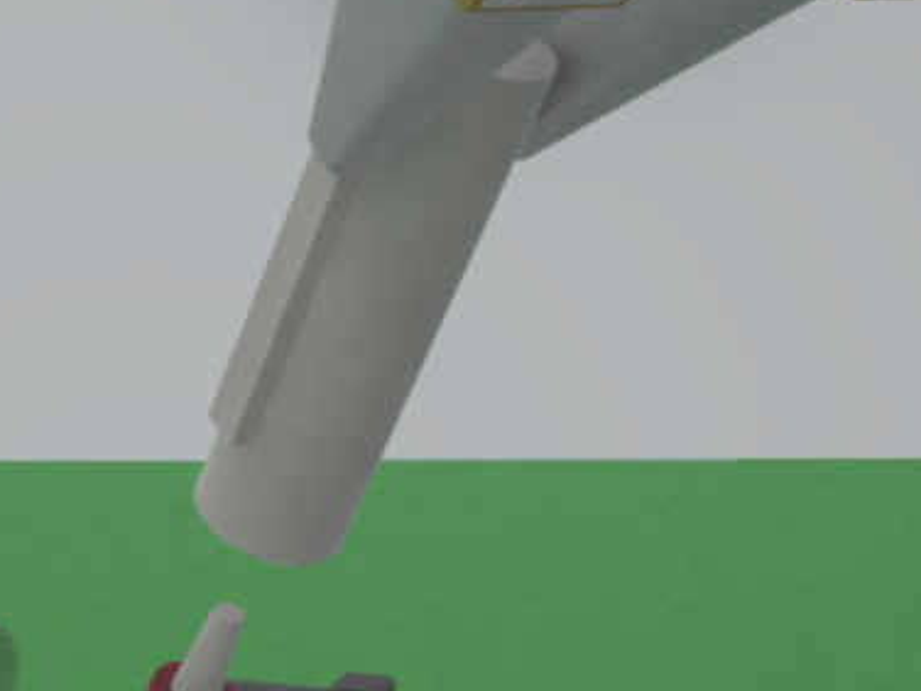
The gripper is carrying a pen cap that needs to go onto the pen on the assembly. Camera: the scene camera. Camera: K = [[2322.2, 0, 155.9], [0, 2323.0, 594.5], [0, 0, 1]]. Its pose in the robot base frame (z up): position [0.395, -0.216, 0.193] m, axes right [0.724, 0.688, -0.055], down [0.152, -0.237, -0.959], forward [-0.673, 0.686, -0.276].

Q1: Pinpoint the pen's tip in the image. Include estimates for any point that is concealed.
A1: (229,612)
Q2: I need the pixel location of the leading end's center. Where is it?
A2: (268,517)
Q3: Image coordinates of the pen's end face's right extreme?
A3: (244,618)
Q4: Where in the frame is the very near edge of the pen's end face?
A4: (226,620)
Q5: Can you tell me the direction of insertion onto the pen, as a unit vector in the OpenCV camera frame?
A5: [-0.31, 0.76, 0.57]
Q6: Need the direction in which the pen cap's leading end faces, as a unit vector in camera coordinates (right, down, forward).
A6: [-0.30, 0.76, 0.57]
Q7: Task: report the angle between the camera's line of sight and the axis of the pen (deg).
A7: 55°
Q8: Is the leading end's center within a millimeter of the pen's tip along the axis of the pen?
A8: No
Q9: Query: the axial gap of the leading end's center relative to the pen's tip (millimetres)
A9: 11.3 mm
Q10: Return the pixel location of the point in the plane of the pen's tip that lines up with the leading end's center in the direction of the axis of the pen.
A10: (230,604)
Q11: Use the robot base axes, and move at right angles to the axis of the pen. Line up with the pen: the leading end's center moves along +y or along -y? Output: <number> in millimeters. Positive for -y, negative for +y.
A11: 1.0
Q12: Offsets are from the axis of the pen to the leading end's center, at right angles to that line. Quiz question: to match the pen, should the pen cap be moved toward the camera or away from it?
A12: Toward it
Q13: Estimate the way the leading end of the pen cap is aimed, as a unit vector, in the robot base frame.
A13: [-0.49, 0.01, -0.87]
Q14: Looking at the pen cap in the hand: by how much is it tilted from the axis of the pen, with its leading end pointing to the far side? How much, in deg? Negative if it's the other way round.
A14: 0
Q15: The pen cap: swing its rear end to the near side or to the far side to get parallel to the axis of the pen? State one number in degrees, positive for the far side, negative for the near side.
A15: 0
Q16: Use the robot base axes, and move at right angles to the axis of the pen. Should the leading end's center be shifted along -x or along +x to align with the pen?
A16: +x
